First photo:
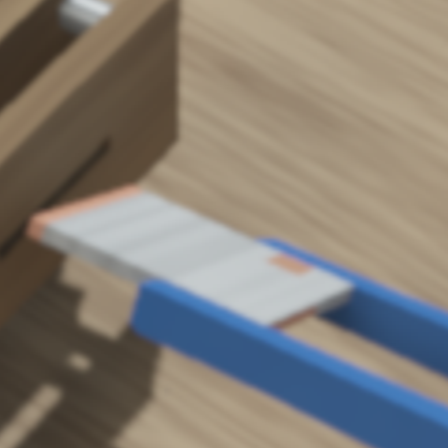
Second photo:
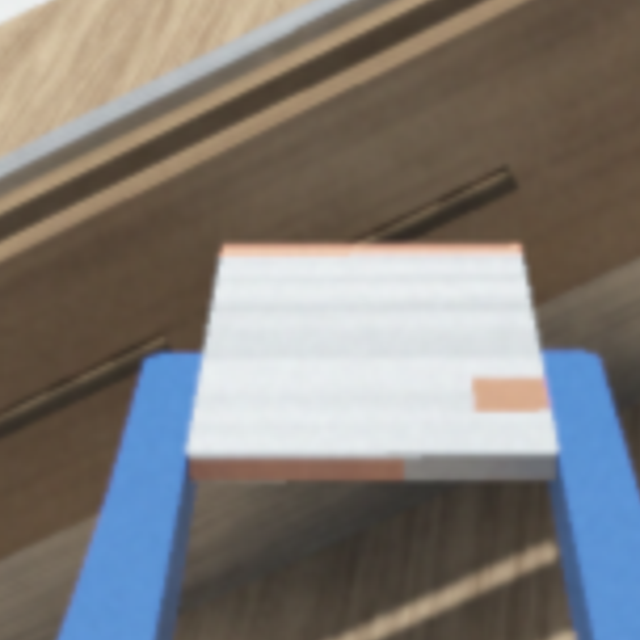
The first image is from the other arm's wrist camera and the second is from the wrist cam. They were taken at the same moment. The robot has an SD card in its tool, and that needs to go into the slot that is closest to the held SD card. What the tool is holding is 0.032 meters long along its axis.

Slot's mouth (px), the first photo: x=54, y=198
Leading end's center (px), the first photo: x=80, y=209
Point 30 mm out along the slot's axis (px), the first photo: x=265, y=293
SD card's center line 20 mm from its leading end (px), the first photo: x=221, y=273
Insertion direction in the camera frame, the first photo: [-0.84, -0.44, 0.30]
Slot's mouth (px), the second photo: x=382, y=239
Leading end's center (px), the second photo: x=371, y=256
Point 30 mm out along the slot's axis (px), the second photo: x=386, y=423
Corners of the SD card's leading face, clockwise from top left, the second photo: x=223, y=245, x=519, y=244, x=518, y=268, x=223, y=269
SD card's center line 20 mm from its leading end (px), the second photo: x=372, y=377
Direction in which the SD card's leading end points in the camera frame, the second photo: [0.00, -0.25, 0.97]
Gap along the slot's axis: 4 mm
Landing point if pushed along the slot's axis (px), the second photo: x=371, y=235
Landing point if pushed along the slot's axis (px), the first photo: x=51, y=195
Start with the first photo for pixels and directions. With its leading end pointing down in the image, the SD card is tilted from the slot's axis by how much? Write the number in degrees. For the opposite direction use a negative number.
0
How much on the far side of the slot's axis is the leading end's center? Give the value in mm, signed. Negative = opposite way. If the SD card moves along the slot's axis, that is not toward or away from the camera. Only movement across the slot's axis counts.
-1
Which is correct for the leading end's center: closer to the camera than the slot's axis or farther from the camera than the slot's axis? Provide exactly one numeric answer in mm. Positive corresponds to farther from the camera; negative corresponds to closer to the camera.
-1
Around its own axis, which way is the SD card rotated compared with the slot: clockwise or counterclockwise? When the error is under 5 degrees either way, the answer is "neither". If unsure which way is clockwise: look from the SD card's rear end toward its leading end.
Clockwise
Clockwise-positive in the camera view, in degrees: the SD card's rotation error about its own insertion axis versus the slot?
27°
